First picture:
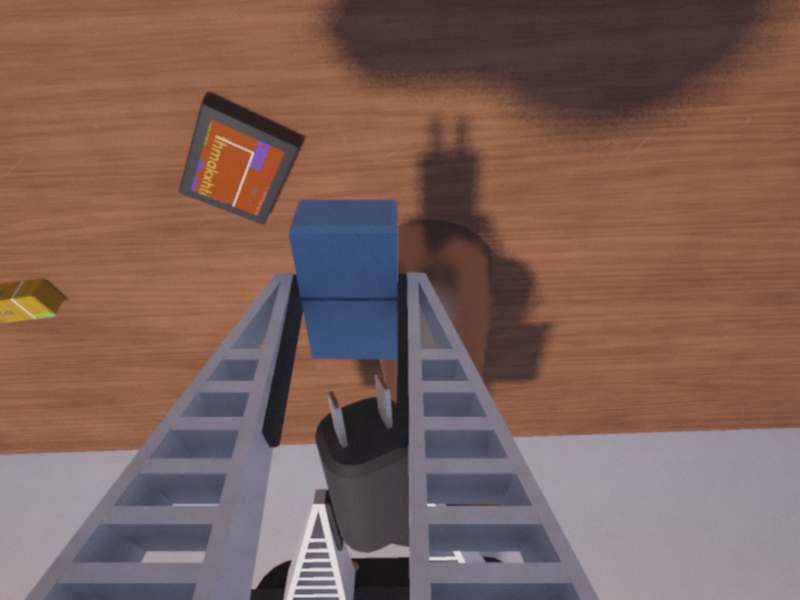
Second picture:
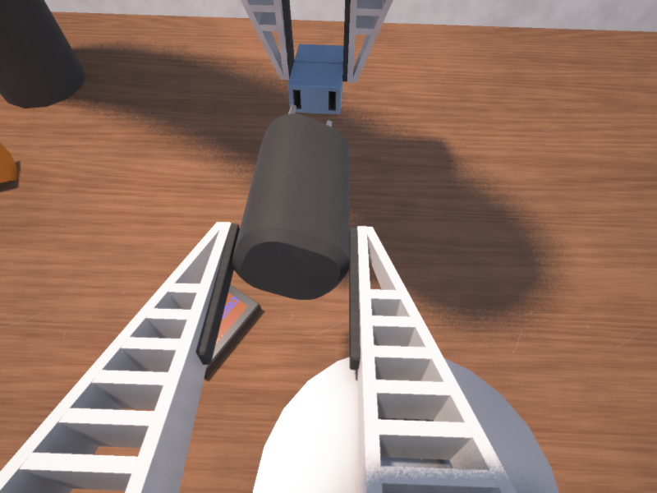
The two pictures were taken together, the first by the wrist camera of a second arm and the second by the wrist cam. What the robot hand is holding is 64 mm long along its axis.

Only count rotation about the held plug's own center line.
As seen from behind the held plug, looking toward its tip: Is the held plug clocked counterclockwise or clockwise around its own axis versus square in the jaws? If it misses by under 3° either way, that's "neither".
Clockwise
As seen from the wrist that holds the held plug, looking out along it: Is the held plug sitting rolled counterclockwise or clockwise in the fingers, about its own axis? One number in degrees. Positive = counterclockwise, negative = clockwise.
-24
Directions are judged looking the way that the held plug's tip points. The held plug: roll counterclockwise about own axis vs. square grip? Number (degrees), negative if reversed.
-24
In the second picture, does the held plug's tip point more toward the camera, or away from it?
Away
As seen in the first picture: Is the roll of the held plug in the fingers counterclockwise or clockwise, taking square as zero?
Counterclockwise
